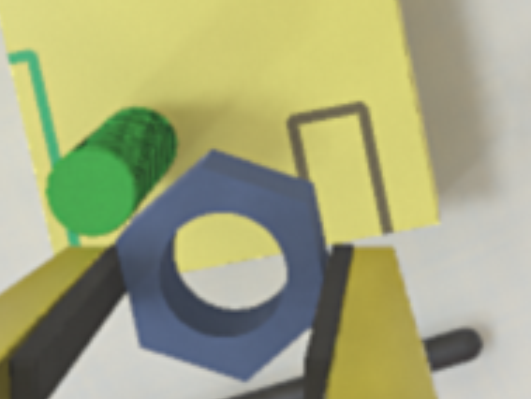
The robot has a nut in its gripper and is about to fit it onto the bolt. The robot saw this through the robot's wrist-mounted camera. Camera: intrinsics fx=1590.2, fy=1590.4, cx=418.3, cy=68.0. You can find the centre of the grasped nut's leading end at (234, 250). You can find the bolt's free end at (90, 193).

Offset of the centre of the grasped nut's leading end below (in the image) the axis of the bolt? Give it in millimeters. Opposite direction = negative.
-1.4
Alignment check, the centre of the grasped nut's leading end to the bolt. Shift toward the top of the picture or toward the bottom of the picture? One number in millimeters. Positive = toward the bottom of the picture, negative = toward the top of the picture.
1.4
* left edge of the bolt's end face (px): (45, 193)
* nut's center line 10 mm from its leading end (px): (223, 275)
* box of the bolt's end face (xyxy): [45, 148, 136, 237]
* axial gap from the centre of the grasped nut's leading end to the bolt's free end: 35.2 mm
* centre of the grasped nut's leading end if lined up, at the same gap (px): (21, 263)
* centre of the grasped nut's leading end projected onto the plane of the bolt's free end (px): (267, 182)
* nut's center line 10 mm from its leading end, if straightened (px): (223, 275)
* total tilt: 0°
